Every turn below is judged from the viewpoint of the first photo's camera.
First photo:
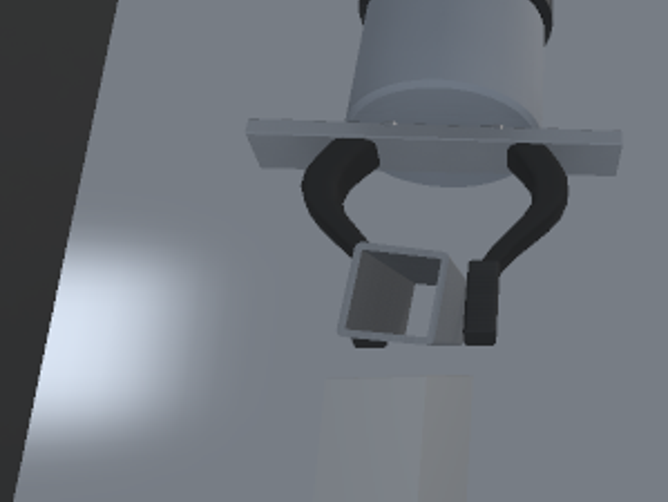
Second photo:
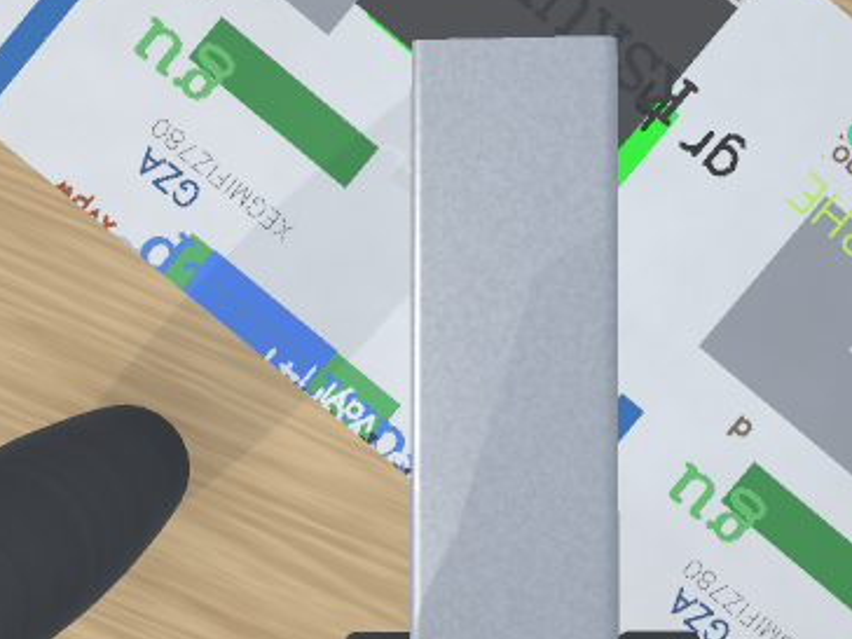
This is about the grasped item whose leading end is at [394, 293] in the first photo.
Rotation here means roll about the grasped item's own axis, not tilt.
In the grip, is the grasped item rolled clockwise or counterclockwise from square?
clockwise
